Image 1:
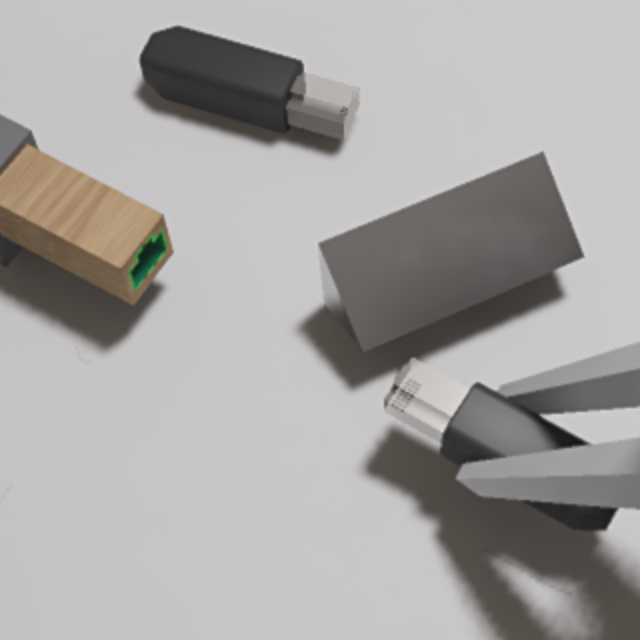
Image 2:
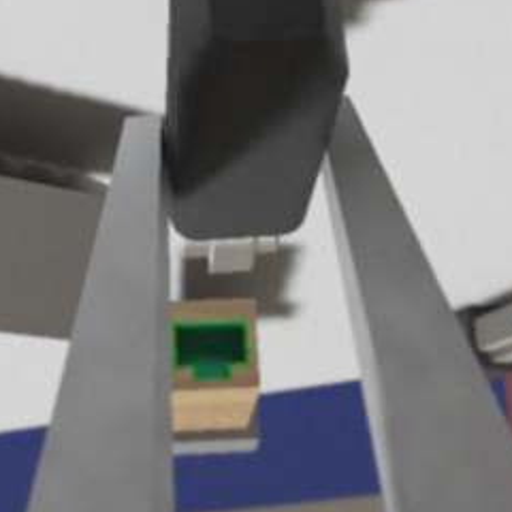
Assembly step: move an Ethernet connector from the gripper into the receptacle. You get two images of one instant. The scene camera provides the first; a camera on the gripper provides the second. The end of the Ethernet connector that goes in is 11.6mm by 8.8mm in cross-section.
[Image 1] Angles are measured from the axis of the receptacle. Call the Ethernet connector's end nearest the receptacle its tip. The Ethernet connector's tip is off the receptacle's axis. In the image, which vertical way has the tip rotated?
Up
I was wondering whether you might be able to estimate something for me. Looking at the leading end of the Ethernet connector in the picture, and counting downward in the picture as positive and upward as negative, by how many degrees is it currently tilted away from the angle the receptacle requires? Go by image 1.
-2°
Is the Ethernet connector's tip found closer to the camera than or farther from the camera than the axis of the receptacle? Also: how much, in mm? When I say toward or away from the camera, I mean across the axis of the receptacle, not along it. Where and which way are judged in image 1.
1.5 mm closer
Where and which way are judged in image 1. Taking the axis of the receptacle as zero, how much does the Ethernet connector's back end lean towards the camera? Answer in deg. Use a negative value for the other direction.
-2
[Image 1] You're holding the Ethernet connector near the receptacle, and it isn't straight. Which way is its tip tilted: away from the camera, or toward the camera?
toward
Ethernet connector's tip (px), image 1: (397, 384)
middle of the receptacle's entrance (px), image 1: (148, 260)
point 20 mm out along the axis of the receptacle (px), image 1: (223, 299)
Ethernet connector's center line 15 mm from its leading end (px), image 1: (457, 417)
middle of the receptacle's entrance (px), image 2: (210, 344)
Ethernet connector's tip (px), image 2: (226, 230)
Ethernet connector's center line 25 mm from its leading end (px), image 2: (240, 142)
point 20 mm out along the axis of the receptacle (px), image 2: (215, 312)
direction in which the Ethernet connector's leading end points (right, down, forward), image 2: [-0.09, 0.37, 0.93]
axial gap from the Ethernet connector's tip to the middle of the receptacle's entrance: 64.5 mm
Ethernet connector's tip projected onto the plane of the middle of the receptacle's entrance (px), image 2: (207, 354)
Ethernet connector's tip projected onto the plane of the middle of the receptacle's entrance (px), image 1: (148, 253)
